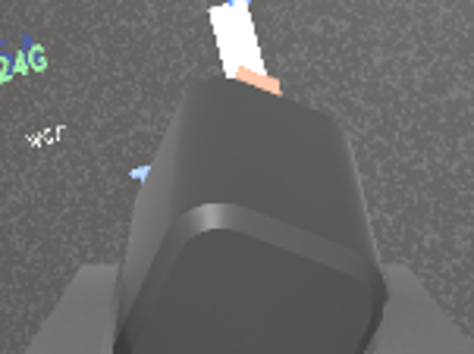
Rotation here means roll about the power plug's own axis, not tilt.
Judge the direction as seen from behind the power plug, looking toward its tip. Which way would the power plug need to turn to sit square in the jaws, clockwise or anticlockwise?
anticlockwise
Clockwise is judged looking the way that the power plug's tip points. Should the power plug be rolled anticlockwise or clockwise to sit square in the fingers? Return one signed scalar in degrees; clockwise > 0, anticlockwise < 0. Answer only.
-23
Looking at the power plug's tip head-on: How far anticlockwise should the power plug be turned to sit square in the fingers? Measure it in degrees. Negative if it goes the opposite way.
-23
